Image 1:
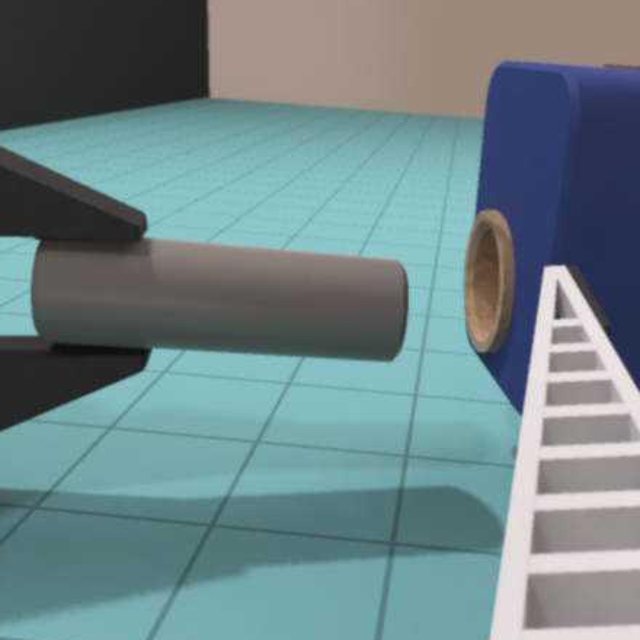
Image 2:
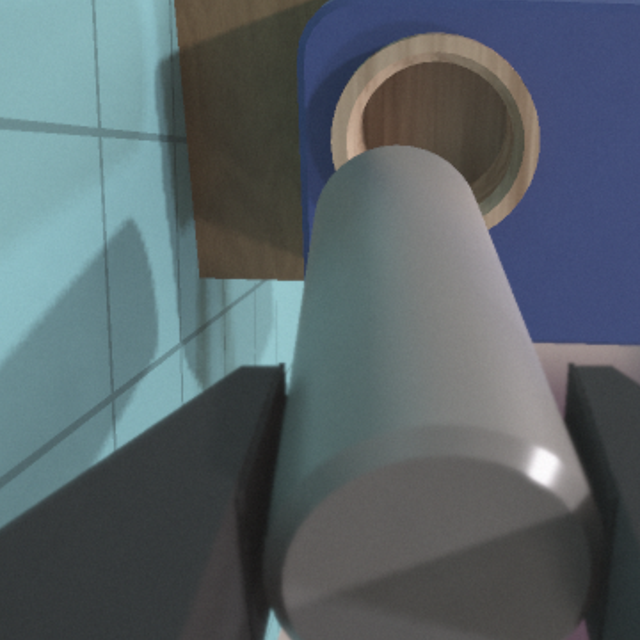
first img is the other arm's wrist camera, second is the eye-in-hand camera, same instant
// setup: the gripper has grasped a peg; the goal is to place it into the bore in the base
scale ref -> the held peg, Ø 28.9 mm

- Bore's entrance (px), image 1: (481, 281)
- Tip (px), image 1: (398, 311)
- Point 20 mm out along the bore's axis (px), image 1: (414, 280)
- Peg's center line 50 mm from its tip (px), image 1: (215, 298)
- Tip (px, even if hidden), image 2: (396, 224)
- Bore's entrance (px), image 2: (435, 145)
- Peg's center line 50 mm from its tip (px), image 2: (411, 352)
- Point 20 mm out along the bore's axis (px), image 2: (436, 172)
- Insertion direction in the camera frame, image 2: [0.00, -0.45, 0.89]
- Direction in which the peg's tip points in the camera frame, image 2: [-0.07, -0.45, 0.89]
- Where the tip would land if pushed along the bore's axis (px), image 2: (400, 184)
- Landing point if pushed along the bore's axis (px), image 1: (486, 312)
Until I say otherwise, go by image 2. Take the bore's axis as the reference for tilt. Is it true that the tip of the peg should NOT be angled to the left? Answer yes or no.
yes
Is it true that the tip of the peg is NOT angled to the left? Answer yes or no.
no
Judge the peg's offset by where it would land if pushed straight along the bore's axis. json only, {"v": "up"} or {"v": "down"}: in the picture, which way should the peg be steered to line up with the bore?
{"v": "up"}
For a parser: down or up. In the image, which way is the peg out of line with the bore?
down
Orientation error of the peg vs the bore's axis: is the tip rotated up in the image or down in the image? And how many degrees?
0°
